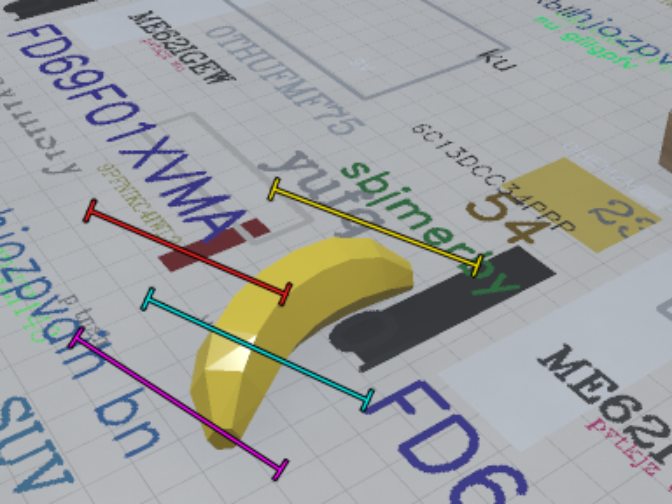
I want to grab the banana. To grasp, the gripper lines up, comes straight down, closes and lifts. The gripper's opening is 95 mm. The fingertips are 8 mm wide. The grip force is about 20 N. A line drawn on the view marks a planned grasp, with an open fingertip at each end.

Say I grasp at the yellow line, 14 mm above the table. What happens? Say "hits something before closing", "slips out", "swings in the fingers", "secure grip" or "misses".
misses
